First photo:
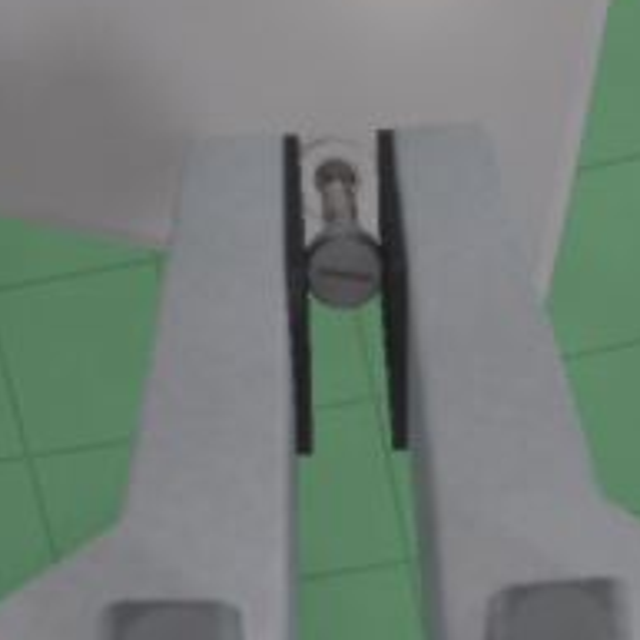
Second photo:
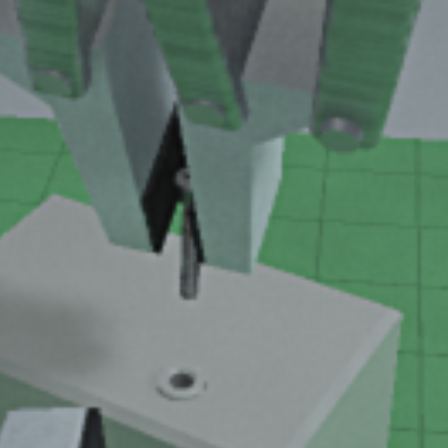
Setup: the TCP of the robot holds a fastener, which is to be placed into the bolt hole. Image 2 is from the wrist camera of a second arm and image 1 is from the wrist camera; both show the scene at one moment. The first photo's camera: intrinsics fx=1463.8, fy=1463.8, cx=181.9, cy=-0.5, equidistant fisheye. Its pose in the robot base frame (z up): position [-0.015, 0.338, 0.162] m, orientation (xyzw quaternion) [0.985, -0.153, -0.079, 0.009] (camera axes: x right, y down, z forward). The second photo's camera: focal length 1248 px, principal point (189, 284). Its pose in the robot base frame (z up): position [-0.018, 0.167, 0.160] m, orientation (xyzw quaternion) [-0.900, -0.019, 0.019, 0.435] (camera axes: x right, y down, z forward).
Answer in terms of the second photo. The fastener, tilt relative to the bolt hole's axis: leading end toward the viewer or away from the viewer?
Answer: away
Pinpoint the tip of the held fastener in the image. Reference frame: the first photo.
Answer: (338, 196)
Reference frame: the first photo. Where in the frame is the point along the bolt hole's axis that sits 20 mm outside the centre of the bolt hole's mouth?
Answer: (321, 219)
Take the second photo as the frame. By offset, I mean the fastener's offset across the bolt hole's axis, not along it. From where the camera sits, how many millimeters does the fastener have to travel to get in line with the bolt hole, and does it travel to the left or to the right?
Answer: 1.8 mm, to the left
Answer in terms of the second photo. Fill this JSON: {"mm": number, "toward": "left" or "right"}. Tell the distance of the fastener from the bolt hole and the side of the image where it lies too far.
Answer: {"mm": 1.8, "toward": "right"}
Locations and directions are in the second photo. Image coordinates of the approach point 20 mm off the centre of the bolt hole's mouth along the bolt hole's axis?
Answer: (177, 283)
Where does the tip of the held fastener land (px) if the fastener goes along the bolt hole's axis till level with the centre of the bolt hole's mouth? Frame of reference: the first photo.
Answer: (347, 165)
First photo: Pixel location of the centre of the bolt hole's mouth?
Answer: (333, 180)
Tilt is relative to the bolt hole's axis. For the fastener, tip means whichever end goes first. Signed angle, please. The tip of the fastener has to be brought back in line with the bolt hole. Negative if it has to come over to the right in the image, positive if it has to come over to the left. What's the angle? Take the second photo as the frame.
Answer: -2.3°
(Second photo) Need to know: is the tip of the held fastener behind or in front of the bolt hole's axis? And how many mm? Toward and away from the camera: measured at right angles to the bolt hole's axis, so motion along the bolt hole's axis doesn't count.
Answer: 0.9 mm behind
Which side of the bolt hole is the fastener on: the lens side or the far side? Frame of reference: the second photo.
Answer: the far side
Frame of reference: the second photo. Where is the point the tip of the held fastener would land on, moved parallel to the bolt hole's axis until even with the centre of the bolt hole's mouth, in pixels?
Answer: (191, 374)
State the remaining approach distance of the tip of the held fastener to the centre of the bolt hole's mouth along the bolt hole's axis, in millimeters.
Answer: 17.1 mm
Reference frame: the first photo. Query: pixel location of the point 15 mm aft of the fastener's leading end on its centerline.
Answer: (342, 242)
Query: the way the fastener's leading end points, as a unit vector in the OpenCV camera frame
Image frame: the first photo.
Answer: [0.09, -0.10, 0.99]
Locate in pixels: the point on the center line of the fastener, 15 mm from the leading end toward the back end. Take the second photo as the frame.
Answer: (191, 221)
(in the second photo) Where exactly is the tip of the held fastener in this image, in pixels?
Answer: (189, 294)
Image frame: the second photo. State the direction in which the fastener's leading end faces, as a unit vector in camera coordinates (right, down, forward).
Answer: [-0.02, 0.73, 0.68]
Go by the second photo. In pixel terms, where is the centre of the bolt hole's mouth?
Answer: (180, 378)
